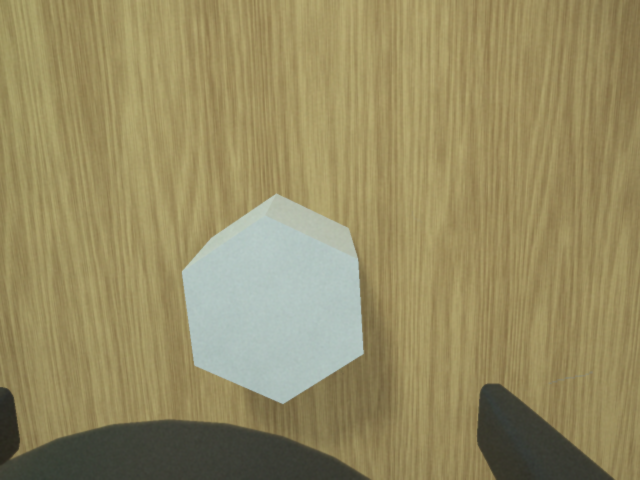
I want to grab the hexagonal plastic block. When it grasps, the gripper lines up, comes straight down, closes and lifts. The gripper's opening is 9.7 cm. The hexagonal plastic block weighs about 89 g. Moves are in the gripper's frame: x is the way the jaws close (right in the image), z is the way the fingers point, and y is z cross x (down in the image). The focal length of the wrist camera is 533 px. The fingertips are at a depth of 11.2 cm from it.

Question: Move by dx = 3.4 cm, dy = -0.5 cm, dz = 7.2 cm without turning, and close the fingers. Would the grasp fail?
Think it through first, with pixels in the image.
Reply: Open fingertips: [230, 287] and [515, 285]
Their height above the table: 1.8 cm
Way in: a finger hits the hexagonal plastic block at [214, 334].
Answer: Yes

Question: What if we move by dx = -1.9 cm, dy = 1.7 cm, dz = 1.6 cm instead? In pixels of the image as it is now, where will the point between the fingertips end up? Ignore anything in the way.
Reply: [181, 443]
